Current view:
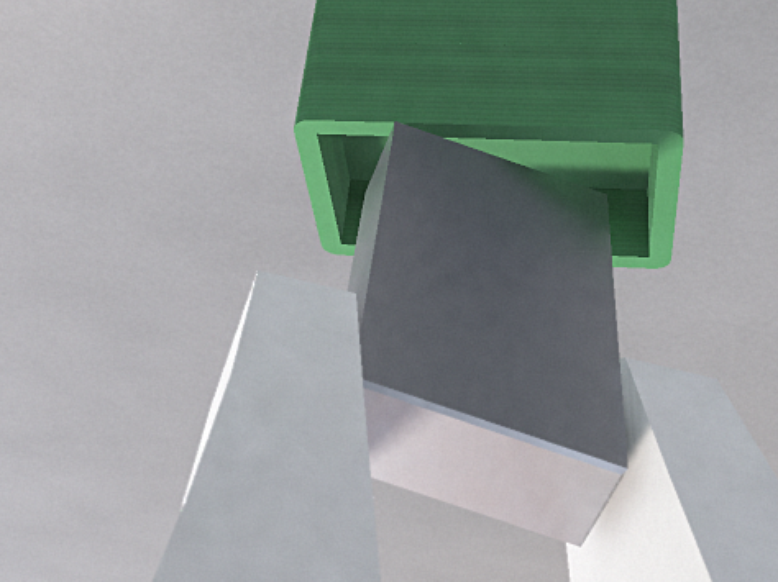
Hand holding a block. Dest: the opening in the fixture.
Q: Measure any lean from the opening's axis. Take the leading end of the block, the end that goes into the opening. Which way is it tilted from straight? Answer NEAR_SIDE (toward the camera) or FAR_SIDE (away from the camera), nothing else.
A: FAR_SIDE
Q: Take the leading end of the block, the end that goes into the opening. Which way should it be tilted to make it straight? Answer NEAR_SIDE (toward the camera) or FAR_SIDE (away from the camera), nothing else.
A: NEAR_SIDE
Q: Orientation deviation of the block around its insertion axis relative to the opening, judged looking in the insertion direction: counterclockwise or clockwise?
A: clockwise
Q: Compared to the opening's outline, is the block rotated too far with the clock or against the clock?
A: with
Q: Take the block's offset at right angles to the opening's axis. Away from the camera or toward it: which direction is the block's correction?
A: Away from the camera.
